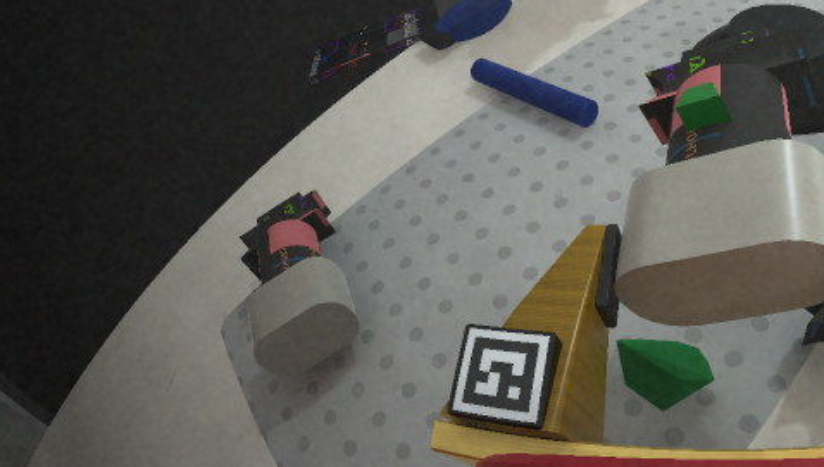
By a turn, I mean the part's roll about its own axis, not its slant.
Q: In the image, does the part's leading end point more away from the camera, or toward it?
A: Away
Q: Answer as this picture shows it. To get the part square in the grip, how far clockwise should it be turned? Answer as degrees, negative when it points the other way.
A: 19.7
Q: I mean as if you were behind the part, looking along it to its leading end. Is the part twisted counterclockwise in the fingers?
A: Yes
